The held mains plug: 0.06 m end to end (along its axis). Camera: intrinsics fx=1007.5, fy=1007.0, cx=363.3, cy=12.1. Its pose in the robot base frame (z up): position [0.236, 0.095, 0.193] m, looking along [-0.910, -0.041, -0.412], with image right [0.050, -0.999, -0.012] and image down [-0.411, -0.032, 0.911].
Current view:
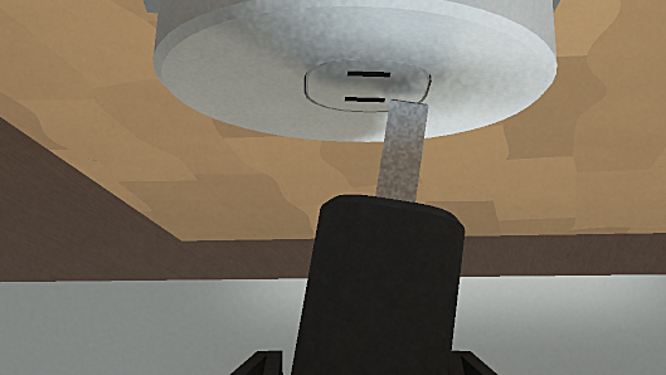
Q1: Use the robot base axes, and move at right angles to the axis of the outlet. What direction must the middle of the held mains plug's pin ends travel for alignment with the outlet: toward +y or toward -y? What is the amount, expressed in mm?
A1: +y, 7 mm

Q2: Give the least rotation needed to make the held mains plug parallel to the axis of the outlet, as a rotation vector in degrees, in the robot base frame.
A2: [8, 0, 0]

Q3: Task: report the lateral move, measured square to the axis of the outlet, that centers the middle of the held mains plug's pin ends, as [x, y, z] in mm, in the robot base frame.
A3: [-0.8, 7.0, 0.0]

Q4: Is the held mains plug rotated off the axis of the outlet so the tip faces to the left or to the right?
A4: Right

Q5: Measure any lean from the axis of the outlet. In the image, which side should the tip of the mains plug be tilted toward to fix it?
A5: Left

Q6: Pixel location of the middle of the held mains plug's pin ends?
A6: (408, 115)

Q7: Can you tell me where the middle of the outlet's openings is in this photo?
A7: (366, 87)

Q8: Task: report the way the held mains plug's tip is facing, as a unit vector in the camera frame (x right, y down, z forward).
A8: [0.16, -0.89, 0.42]

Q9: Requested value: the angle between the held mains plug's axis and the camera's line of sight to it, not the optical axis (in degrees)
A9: 71°

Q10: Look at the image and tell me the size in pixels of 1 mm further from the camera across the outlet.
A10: 2.0

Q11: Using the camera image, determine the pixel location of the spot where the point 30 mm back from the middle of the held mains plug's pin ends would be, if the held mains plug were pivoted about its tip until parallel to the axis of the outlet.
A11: (409, 297)

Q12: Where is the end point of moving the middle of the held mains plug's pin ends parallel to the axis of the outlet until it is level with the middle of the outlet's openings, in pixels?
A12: (407, 86)
